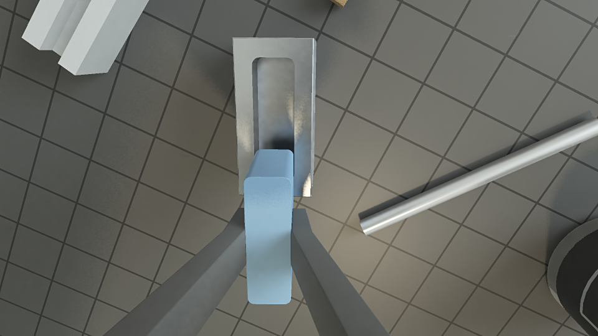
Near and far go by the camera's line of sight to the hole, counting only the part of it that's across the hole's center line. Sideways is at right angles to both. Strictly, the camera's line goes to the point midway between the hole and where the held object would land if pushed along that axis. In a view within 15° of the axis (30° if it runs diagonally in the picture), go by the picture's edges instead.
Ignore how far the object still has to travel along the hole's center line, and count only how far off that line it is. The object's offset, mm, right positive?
13.6 mm

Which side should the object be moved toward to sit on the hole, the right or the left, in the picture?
left

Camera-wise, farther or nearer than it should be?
Farther

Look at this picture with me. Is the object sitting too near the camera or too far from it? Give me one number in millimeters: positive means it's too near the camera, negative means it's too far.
-30.0 mm

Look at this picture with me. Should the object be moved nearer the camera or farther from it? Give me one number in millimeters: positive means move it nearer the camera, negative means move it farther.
+30.0 mm

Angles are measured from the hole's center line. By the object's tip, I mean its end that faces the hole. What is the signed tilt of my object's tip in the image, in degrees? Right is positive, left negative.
-4°

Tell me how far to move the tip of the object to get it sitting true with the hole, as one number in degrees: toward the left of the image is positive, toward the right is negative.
-4°

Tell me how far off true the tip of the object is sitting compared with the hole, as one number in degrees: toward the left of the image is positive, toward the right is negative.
4°
